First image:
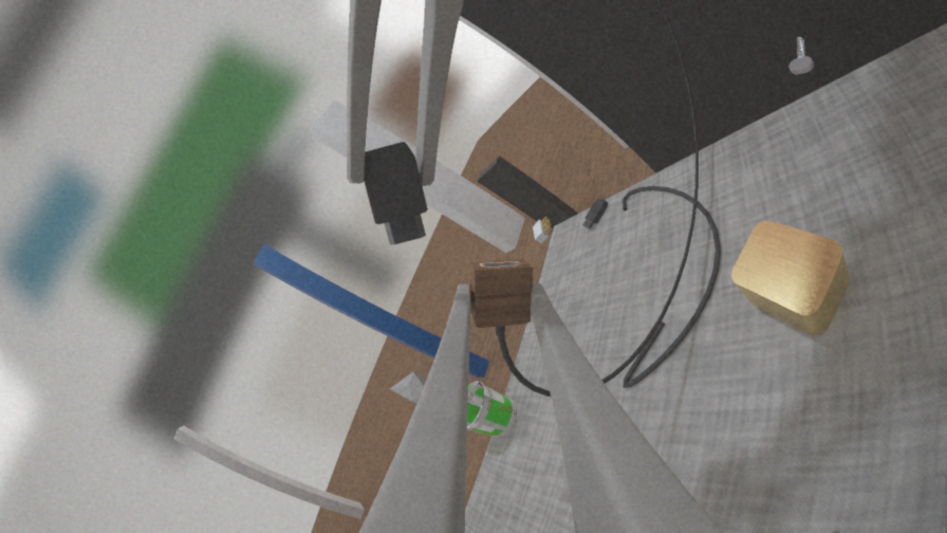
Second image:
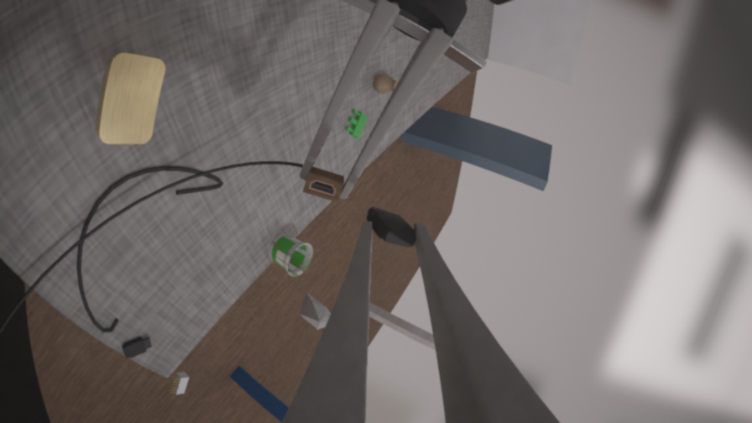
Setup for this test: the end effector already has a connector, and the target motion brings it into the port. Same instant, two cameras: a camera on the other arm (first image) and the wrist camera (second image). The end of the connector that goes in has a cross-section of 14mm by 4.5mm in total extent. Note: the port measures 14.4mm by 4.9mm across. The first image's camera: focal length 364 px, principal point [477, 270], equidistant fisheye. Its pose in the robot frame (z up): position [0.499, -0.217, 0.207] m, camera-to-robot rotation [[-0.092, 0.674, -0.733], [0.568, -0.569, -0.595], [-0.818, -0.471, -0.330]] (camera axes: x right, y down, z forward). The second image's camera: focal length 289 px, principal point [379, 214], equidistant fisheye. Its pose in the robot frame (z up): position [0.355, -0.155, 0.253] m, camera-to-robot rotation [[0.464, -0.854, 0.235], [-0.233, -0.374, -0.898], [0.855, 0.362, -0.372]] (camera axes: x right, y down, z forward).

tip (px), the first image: [407, 240]
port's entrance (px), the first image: [500, 264]
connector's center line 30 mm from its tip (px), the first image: [388, 162]
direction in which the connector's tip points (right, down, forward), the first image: [0.21, 0.93, 0.31]
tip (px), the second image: [379, 212]
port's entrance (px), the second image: [323, 187]
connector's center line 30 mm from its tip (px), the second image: [397, 233]
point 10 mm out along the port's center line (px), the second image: [321, 191]
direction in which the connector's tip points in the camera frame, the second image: [-0.29, -0.36, 0.89]
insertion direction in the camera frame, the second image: [-0.11, -0.31, 0.94]
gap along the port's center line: 11.0 mm
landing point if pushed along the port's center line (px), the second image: [377, 206]
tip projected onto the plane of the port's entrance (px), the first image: [409, 268]

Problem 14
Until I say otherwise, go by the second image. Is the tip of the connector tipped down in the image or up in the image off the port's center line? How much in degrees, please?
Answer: up, 3.9°

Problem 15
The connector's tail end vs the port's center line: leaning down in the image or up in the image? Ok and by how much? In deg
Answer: down, 3.9°

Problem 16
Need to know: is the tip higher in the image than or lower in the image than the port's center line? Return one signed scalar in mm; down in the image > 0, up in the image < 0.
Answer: 13.3

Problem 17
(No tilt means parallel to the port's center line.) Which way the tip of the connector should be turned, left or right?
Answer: It should be turned to the right.

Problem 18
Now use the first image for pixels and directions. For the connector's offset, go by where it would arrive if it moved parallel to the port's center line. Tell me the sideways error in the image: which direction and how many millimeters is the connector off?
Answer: Left, 35.0 mm

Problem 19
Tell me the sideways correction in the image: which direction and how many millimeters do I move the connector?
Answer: Right, 35.0 mm

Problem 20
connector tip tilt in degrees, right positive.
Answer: 11.4

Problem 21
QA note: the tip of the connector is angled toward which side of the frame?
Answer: Right
